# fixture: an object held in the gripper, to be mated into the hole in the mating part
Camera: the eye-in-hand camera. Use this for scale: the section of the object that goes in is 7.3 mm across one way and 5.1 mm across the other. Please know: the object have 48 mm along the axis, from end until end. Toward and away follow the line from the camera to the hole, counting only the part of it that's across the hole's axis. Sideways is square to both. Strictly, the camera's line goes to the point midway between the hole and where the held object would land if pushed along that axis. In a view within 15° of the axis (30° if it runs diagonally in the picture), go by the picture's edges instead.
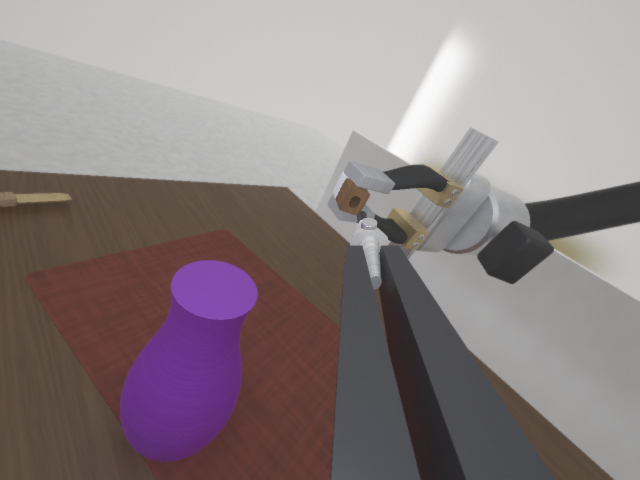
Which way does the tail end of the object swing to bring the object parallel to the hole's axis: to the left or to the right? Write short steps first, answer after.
Tip at (361, 216)
30 mm back along its center line: (369, 253)
If it were straight, that would be at (377, 250)
The difference has a component of 9.2 px to the left
At about 2.21 px/mm, that's 9.2 / 2.21 = 4.2 mm
Its tail end leans asin(4.2 / 30) = 8° that way, so its tip points to the right
=> right

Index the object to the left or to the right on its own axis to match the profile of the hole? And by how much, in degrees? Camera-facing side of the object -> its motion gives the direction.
23° right

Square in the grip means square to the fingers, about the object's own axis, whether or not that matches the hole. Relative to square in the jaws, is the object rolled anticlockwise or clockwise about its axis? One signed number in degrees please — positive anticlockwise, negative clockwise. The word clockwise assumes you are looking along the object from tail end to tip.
-1

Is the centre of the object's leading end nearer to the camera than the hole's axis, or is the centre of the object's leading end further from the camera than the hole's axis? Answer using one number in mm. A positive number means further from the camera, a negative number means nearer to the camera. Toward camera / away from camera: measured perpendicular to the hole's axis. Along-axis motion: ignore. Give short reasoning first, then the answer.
Tip at (361, 216), hole at (354, 202)
Gap along the axis ≈ 20.1 mm
Pushed straight in, it lands at (353, 198)
Its miss has a component of 3.6 px nearer to the camera
Scale that way ≈ 1.42 px/mm
Offset = 3.6 / 1.42 = 2.5 mm
=> -2.5
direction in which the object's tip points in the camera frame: [0.00, -0.63, 0.77]
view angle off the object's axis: 35°
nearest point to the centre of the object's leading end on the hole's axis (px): (362, 220)
